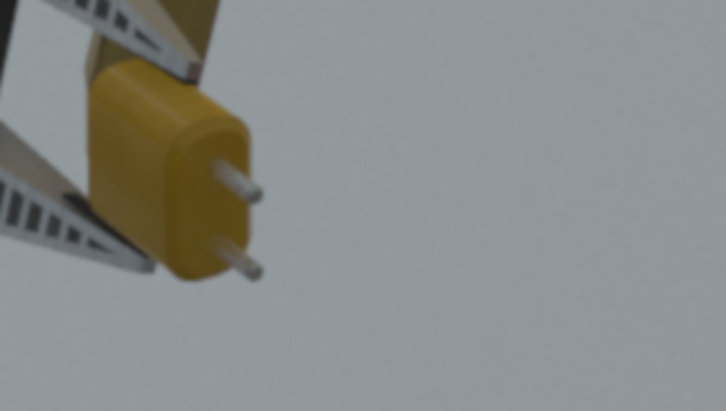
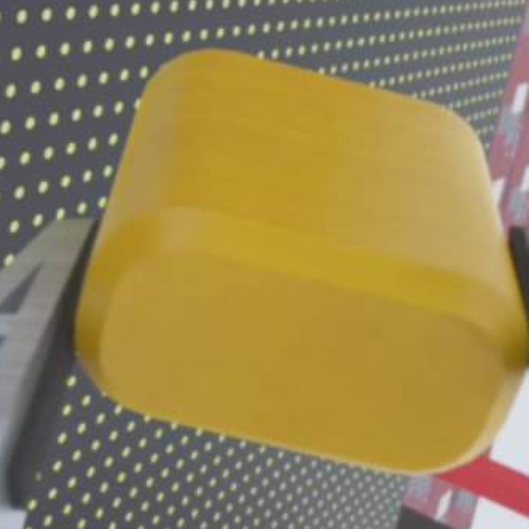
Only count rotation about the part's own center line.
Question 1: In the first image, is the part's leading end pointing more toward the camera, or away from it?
toward
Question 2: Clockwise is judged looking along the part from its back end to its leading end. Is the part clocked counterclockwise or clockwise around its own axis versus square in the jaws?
clockwise
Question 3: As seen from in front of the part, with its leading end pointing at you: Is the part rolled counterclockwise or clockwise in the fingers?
counterclockwise
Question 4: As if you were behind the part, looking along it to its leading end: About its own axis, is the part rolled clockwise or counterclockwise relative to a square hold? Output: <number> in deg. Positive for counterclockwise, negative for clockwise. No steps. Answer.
-16
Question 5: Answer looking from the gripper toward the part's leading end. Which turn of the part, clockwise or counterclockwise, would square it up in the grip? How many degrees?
counterclockwise, 16°
